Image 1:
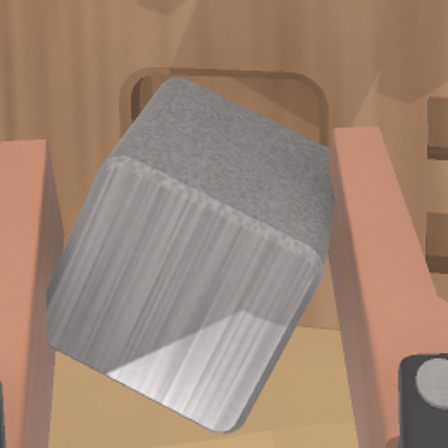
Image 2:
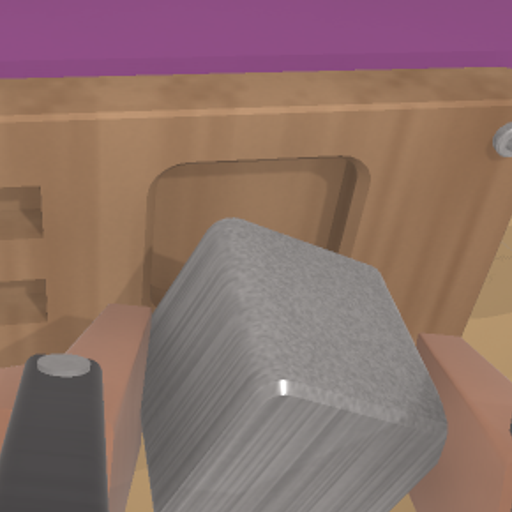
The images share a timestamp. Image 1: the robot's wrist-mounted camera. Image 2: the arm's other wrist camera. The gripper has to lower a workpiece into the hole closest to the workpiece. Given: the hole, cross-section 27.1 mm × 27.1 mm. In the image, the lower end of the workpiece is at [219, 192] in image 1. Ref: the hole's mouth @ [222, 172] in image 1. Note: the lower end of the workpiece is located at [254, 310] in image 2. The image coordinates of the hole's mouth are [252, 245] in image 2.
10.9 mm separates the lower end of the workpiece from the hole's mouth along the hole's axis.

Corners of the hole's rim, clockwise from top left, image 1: [127, 75], [318, 83], [318, 271], [132, 255]
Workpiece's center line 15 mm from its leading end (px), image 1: [195, 246]
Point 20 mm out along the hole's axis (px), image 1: [188, 225]
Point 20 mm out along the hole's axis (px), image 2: [287, 357]
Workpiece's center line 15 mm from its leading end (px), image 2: [280, 398]
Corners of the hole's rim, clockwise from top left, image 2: [159, 172], [366, 162], [329, 306], [149, 320]
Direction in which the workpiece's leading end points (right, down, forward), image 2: [-0.17, -0.62, 0.77]
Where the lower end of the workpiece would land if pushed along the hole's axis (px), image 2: [237, 252]
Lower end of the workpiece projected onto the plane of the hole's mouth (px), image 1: [235, 165]
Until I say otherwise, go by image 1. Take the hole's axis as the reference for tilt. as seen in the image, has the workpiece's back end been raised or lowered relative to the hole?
it's been lowered.
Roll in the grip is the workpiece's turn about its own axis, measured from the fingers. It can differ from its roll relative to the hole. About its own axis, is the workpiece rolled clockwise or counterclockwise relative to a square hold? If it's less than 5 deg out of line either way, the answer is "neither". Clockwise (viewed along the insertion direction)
Clockwise
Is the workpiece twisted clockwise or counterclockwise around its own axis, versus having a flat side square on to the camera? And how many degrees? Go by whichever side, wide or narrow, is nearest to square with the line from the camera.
2 deg clockwise
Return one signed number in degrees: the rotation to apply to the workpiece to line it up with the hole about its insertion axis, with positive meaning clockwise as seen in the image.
-25
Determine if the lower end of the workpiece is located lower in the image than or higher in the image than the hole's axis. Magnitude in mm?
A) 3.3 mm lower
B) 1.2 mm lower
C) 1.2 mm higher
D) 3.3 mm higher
C
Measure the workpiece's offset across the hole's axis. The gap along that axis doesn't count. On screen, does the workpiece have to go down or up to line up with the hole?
Down
